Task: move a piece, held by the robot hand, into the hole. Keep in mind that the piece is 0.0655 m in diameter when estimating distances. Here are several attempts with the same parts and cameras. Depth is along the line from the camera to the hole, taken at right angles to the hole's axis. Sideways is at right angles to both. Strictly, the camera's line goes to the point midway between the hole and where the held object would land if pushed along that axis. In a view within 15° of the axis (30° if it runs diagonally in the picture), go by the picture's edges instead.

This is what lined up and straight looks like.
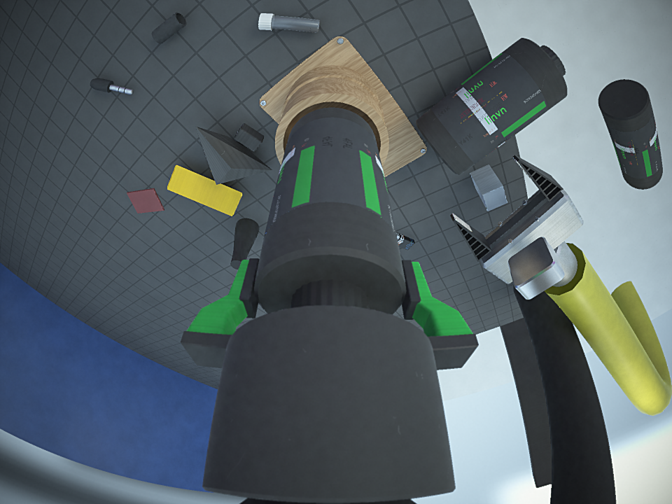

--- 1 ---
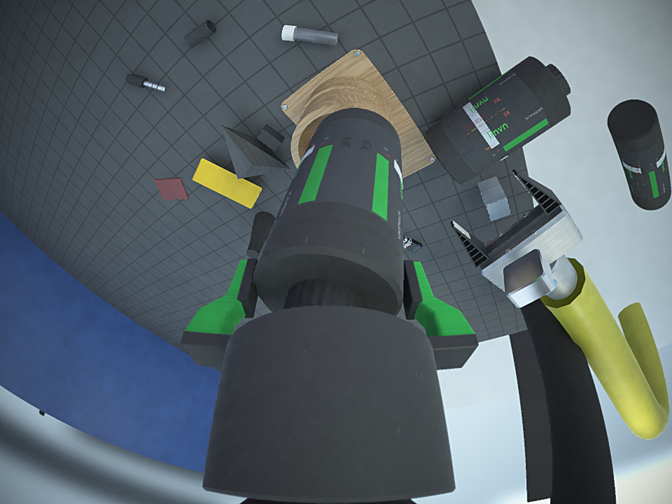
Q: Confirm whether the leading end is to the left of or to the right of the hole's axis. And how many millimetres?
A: Right, 10.7 mm

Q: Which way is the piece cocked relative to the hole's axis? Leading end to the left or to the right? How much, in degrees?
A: Right, 3 deg
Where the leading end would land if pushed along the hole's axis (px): (357, 136)
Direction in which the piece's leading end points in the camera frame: [0.15, -0.74, 0.66]

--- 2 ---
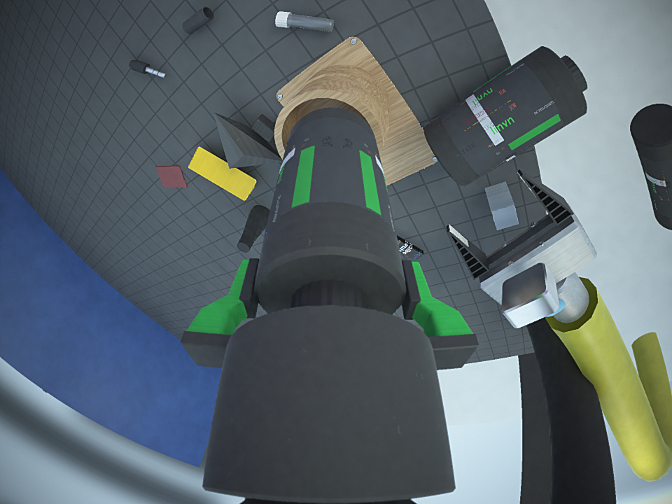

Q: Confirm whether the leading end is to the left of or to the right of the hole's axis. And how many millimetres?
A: Right, 5.0 mm

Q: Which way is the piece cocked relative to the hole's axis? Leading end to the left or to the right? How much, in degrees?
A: Left, 11 deg
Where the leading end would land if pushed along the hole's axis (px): (333, 143)
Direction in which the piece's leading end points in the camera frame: [0.00, -0.74, 0.67]

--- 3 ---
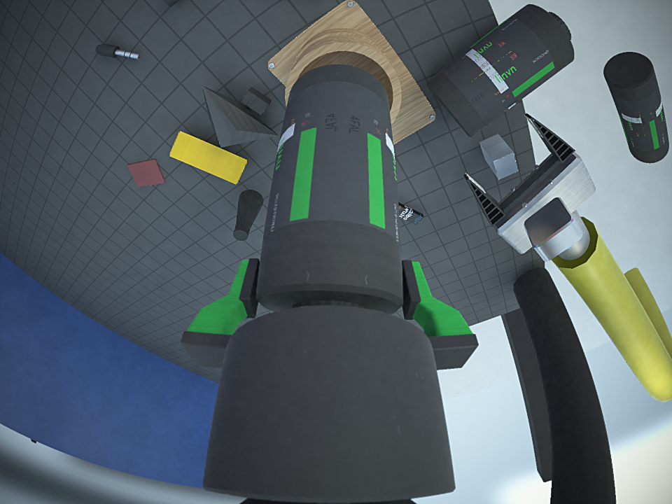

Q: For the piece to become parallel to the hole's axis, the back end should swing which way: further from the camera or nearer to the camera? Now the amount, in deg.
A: Nearer, 19 deg

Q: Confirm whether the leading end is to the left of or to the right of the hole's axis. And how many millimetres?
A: Left, 3.7 mm

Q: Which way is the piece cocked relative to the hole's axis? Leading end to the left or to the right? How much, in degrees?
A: Right, 3 deg
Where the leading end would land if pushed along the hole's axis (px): (338, 92)
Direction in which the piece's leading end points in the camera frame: [0.03, -0.92, 0.38]

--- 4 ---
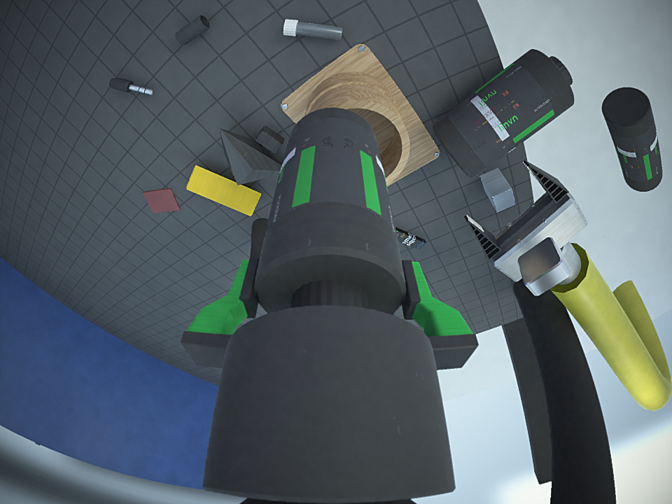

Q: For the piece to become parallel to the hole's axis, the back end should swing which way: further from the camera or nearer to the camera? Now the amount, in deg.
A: 0 deg

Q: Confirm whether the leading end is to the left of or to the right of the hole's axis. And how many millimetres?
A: Left, 17.7 mm

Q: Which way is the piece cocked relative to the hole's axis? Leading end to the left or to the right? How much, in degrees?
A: 0 deg
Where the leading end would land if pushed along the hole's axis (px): (332, 141)
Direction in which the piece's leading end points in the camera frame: [0.00, -0.74, 0.67]

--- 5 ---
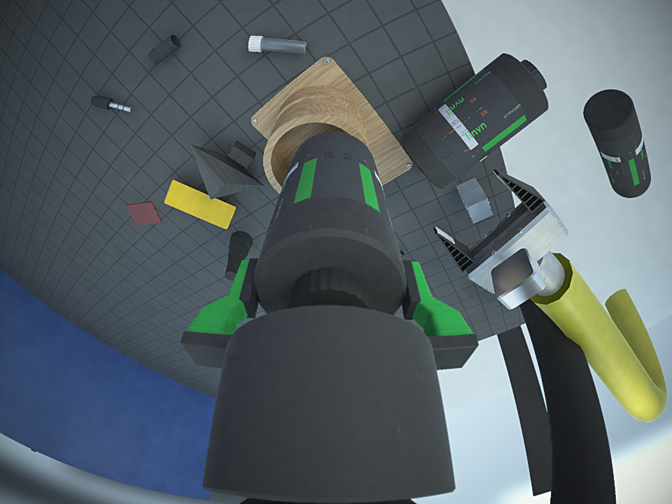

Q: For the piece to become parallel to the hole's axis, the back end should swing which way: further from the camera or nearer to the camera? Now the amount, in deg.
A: Further, 8 deg

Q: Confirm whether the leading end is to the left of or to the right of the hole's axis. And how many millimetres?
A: Right, 13.1 mm

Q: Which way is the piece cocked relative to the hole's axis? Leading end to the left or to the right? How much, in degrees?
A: Right, 1 deg
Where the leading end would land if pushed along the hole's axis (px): (333, 168)
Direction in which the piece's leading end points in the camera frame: [0.00, -0.61, 0.79]

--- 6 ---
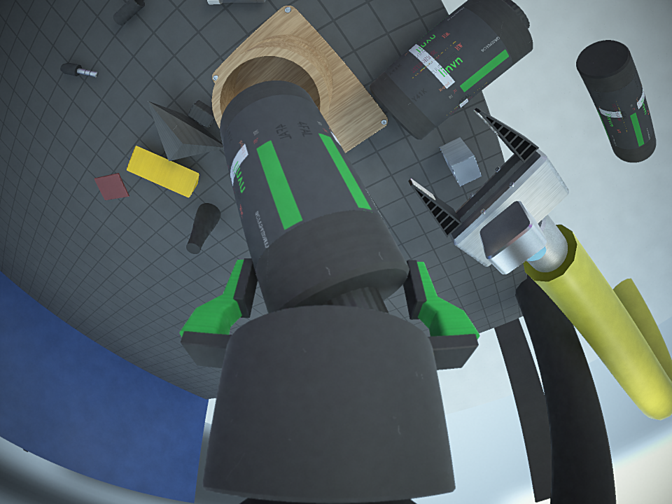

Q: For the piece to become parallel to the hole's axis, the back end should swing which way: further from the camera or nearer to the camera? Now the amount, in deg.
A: Nearer, 3 deg

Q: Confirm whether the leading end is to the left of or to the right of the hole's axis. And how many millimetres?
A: Right, 5.0 mm

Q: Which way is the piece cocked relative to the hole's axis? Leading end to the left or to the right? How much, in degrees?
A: Left, 28 deg
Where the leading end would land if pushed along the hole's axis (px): (271, 113)
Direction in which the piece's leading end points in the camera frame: [-0.37, -0.83, 0.42]

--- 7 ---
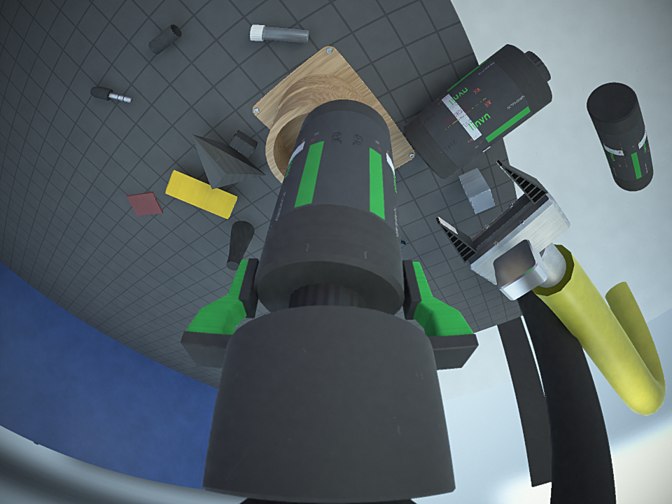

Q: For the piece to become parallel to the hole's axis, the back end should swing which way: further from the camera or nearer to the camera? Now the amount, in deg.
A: Nearer, 4 deg

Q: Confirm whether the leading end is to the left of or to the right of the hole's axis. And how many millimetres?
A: Right, 18.8 mm

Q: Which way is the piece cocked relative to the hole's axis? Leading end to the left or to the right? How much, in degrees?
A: Right, 4 deg
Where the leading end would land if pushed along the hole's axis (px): (344, 134)
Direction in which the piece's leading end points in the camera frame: [0.08, -0.78, 0.62]
